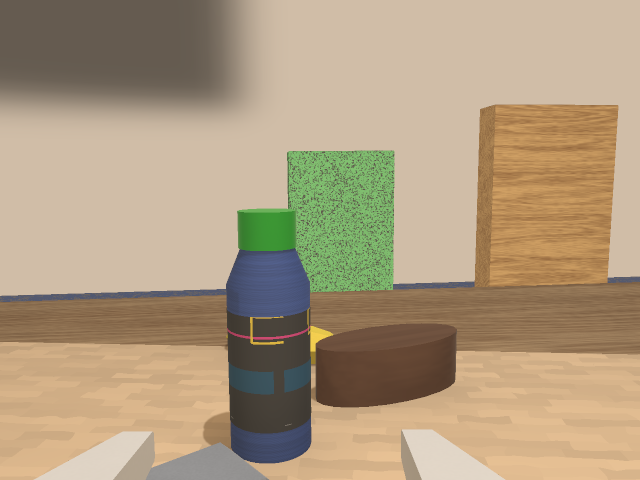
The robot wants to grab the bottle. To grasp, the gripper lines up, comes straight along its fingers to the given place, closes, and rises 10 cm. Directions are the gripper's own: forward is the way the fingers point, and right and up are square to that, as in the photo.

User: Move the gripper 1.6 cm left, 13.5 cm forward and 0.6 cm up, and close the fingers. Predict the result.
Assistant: It's held firmly, and lifts cleanly.

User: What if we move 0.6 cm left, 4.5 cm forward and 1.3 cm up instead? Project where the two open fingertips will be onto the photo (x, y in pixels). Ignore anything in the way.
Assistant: (178, 330) and (360, 328)

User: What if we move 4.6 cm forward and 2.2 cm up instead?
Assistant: (196, 300) and (379, 299)

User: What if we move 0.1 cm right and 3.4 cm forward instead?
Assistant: (192, 385) and (385, 384)

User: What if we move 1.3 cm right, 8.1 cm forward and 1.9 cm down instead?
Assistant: (256, 383) and (402, 382)

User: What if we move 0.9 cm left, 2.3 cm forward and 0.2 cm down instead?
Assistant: (148, 408) and (355, 407)

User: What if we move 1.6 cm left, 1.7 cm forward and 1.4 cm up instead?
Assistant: (110, 359) and (329, 358)

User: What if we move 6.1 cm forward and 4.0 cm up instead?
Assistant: (205, 237) and (374, 235)
